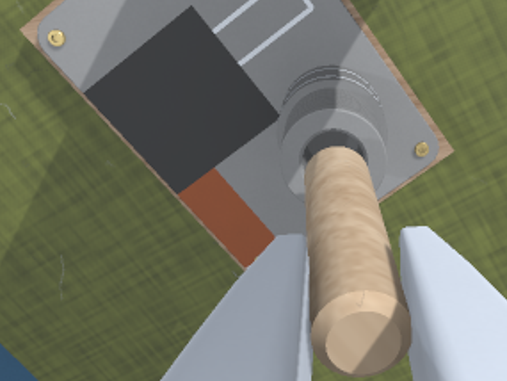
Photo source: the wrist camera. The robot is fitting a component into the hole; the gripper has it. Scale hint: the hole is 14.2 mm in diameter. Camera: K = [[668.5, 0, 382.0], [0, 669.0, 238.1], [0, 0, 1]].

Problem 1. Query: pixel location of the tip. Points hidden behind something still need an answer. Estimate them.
[336, 174]

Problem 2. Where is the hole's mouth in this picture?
[333, 162]

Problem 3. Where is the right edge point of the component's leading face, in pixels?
[359, 173]

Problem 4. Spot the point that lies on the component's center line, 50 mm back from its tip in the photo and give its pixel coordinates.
[355, 293]

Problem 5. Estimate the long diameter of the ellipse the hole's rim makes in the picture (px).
62 px

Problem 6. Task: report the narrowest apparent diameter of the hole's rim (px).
59 px

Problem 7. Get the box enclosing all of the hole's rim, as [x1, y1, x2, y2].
[302, 132, 364, 191]

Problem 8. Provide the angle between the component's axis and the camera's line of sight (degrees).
21°

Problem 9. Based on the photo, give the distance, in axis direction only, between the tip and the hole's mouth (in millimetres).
10 mm

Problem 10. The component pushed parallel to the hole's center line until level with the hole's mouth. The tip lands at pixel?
[335, 159]

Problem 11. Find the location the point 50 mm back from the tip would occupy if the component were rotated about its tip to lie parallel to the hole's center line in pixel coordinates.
[341, 287]

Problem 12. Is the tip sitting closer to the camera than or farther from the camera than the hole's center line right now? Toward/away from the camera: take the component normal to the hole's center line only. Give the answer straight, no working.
closer

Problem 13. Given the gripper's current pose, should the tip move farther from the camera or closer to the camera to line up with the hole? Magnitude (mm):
farther, 1 mm

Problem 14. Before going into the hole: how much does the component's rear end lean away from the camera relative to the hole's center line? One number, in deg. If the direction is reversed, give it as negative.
1

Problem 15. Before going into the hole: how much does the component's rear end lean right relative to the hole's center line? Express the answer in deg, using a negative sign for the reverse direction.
2

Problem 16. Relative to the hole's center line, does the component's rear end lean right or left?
right
